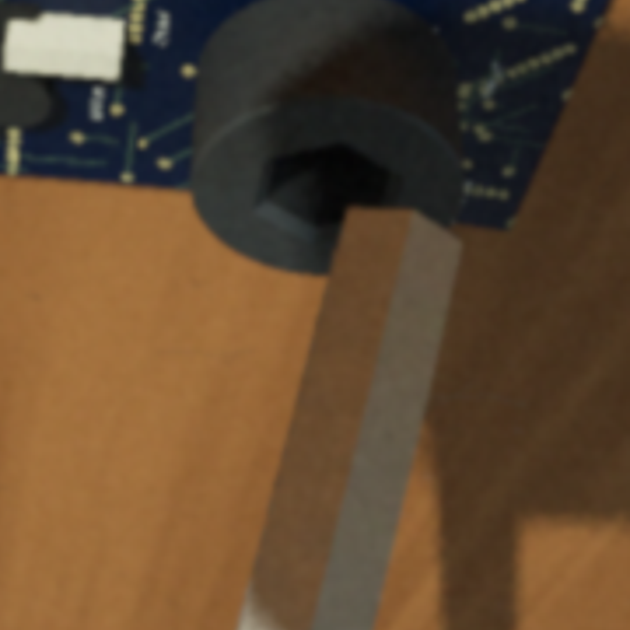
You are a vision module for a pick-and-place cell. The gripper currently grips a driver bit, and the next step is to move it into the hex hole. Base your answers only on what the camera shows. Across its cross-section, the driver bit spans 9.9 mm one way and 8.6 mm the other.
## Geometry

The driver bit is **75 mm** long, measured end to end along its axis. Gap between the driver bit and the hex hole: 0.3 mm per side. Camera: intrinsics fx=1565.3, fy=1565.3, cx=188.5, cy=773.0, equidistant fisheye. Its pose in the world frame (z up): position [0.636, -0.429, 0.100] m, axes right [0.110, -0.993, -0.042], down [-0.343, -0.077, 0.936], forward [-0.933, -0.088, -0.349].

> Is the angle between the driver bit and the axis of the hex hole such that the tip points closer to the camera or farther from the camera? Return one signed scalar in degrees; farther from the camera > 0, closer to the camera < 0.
-11

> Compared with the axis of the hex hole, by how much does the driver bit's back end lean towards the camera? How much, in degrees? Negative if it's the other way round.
-11

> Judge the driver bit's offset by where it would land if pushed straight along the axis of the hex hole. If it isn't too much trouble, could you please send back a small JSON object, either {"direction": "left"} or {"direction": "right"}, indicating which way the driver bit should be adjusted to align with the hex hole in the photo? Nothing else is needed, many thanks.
{"direction": "left"}

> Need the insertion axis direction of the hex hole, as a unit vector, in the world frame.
[0.00, 0.00, -1.00]

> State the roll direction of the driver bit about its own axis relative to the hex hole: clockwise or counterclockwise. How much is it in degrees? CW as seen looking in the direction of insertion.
0 degrees

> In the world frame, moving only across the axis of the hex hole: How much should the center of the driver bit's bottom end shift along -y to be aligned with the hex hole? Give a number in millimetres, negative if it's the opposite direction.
-4.3

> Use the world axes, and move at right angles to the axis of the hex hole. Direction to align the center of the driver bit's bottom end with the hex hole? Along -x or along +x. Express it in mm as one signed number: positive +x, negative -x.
-6.2

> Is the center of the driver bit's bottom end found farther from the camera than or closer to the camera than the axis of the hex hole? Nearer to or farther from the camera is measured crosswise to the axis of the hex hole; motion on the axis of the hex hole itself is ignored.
closer

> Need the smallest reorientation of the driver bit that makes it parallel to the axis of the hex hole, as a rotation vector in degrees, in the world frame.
[11, 14, 0]

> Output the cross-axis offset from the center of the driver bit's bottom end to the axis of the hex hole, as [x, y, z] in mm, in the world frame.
[-6.2, 4.3, 0.0]

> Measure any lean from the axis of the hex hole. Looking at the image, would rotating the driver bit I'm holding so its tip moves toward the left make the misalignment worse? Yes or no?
No

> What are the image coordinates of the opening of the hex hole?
[327, 195]

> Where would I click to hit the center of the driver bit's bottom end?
[400, 233]

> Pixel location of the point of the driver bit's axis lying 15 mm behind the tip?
[357, 414]

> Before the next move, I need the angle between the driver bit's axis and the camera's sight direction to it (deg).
61

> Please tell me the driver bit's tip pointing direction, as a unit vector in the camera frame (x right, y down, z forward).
[0.25, -0.96, 0.13]

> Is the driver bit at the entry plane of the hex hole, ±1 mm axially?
no

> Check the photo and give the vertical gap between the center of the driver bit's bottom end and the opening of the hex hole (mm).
8.5

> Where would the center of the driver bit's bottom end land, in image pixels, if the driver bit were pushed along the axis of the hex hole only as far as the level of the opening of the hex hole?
[396, 150]

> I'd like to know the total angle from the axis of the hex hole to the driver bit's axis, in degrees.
17
